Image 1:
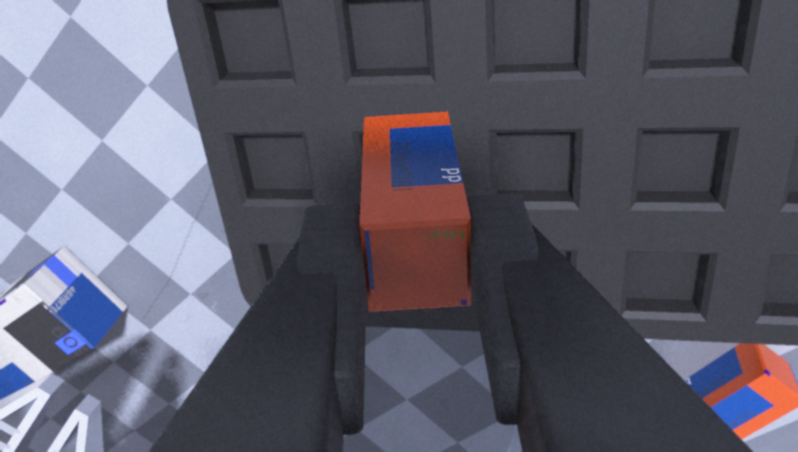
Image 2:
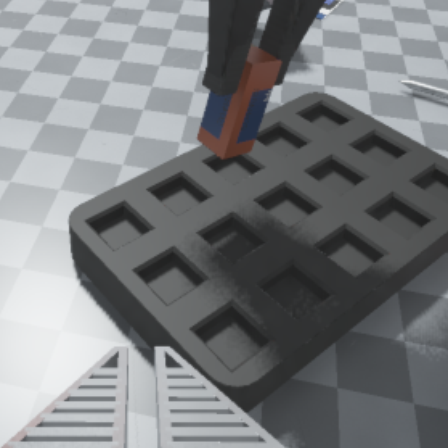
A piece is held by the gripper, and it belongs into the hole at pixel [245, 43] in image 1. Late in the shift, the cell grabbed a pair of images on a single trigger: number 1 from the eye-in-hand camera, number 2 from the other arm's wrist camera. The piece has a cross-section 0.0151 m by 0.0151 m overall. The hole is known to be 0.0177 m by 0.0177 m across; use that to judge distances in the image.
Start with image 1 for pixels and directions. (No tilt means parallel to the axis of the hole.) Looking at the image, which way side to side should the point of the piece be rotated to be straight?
Right
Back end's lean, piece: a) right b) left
a
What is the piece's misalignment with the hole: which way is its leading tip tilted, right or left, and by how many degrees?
Left, 11 degrees
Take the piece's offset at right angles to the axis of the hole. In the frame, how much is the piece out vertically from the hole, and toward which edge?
8.9 mm, toward the bottom edge
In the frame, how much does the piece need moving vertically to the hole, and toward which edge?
8.9 mm, toward the top edge
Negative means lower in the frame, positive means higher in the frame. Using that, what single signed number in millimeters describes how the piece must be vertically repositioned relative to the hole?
+8.9 mm
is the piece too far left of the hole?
no
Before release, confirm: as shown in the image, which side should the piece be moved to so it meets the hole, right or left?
Left
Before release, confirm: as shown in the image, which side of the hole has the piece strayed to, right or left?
Right
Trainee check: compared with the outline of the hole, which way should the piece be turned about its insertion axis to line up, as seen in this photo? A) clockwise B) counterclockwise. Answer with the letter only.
B
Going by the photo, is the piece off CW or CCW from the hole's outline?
It's off 2° CW.
